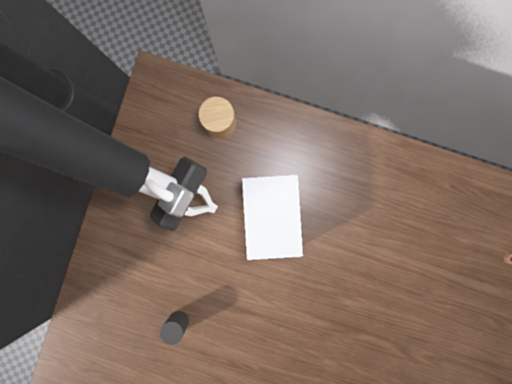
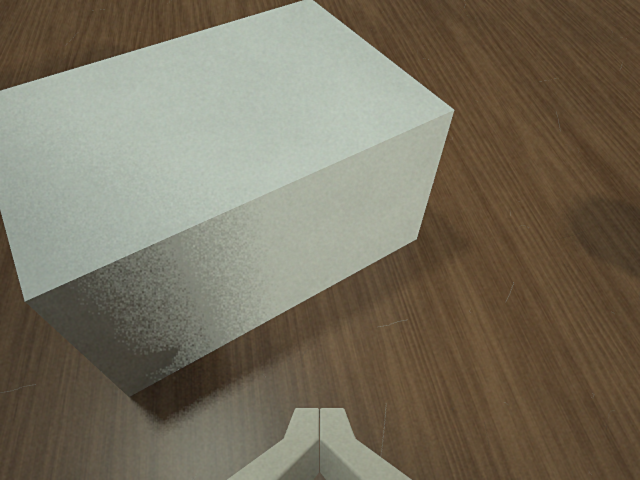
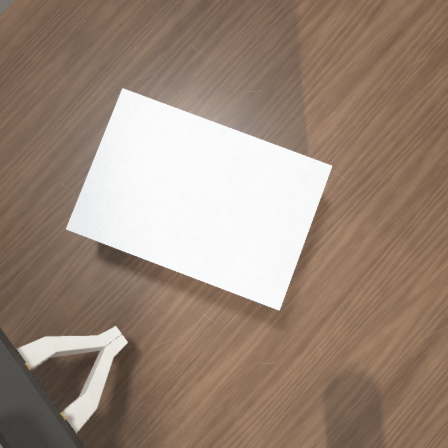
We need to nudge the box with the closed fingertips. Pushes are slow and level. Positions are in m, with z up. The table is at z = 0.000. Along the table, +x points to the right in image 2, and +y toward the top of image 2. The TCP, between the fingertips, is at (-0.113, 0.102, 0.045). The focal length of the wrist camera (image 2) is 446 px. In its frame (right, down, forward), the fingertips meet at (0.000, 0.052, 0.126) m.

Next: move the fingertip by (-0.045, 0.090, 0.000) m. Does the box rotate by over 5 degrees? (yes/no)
yes

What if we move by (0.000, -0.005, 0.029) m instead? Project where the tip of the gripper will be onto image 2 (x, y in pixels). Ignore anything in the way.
(319, 411)

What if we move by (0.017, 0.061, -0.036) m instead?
(360, 297)
